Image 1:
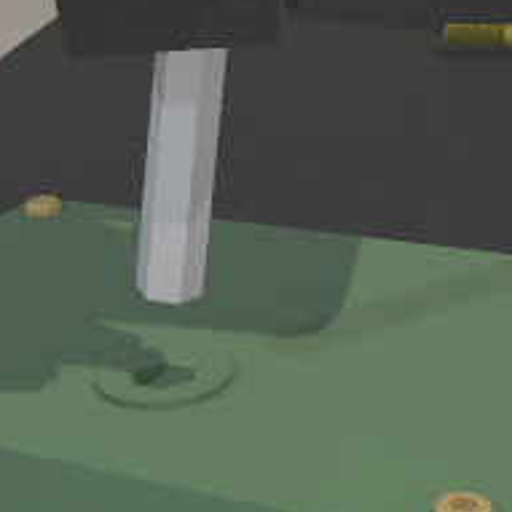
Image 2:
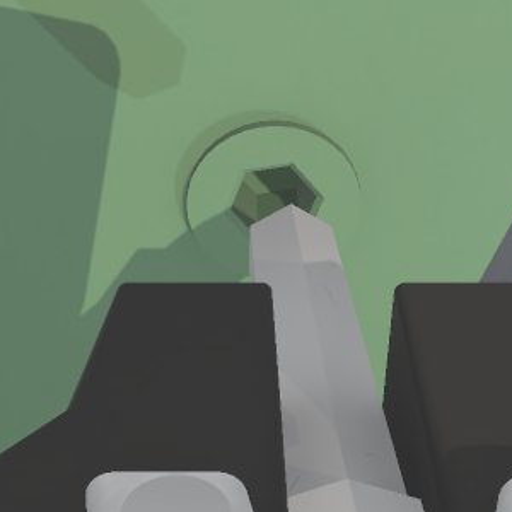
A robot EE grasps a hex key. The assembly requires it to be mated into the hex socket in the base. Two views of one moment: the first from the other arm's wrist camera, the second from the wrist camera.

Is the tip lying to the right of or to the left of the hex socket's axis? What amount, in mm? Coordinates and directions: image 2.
Right, 1.2 mm
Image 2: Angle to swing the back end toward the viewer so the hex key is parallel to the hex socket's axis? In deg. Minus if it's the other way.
-10
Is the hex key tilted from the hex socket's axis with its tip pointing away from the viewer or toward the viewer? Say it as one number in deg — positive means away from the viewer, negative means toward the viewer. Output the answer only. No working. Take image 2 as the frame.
10
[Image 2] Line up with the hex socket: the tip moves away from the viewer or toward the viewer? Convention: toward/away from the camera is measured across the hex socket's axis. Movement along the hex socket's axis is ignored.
Away
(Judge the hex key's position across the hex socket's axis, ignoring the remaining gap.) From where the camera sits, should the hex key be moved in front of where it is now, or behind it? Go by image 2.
behind
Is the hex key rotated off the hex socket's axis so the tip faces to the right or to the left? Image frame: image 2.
Left
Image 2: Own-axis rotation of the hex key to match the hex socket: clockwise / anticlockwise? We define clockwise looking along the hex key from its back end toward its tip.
Clockwise
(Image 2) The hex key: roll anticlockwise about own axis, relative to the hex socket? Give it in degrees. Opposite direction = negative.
20
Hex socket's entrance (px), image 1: (162, 372)
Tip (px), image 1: (168, 293)
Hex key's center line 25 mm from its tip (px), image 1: (187, 91)
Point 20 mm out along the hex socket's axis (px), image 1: (149, 215)
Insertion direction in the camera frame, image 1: [0.08, 0.96, 0.28]
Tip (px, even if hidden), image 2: (289, 246)
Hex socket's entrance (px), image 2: (273, 205)
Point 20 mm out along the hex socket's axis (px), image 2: (280, 323)
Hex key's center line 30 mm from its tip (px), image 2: (319, 409)
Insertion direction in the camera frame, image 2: [0.02, -0.52, 0.85]
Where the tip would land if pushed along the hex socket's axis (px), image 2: (285, 188)
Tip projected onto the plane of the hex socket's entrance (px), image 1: (175, 376)
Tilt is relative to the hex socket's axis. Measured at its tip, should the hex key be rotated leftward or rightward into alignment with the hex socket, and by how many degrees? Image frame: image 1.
Rightward, 9°
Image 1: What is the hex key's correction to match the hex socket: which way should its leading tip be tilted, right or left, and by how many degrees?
Right, 9 degrees
